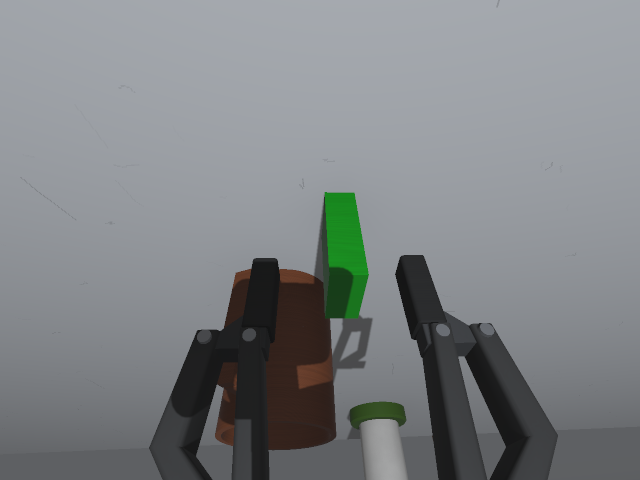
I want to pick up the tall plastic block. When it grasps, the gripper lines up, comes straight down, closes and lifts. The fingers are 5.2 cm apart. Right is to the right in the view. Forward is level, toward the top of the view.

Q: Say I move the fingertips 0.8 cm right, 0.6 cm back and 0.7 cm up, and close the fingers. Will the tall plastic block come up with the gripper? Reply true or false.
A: false

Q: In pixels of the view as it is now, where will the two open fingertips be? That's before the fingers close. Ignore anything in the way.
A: (296, 288) and (415, 285)

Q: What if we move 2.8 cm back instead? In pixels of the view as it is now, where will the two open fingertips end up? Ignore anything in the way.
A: (284, 302) and (387, 300)

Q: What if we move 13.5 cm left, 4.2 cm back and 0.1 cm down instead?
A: (33, 321) and (131, 319)

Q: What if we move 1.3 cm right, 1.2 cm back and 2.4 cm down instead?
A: (309, 245) and (408, 243)

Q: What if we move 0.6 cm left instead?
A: (264, 267) and (383, 265)

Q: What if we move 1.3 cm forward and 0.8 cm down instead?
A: (277, 232) and (398, 230)

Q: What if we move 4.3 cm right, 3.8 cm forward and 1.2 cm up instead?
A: (397, 217) and (556, 215)

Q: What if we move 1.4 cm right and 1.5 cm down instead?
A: (311, 242) and (420, 240)

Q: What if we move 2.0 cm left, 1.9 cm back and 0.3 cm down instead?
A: (242, 288) and (348, 286)
